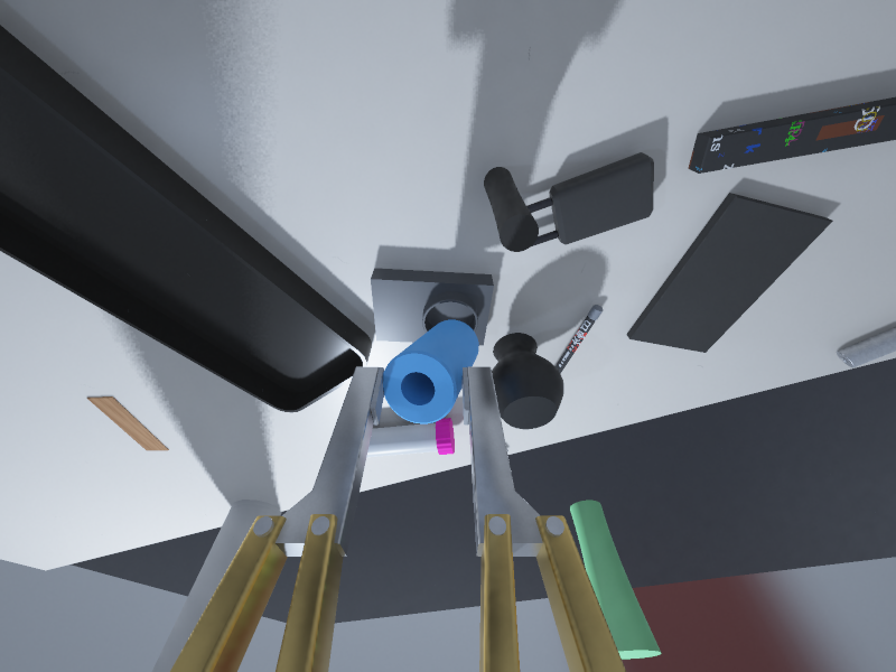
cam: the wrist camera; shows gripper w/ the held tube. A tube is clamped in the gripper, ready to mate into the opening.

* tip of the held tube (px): [452, 345]
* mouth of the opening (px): [450, 323]
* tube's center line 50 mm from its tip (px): [428, 375]
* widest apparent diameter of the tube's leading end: 53 px
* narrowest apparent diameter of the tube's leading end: 50 px
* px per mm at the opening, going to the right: 1.6
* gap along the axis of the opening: 19.5 mm
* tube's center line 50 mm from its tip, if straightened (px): [453, 417]
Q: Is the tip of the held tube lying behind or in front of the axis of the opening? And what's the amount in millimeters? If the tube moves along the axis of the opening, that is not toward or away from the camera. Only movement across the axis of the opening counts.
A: behind, 1.5 mm
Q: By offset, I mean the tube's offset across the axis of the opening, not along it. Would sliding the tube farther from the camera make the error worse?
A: Yes
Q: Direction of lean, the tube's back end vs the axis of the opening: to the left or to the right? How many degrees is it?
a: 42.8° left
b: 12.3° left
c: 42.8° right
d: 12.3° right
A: b
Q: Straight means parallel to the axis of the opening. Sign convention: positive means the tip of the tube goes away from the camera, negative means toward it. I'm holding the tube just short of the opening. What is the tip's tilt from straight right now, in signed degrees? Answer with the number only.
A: 26.5
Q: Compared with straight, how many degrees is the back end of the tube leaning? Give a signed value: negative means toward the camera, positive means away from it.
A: -26.5°
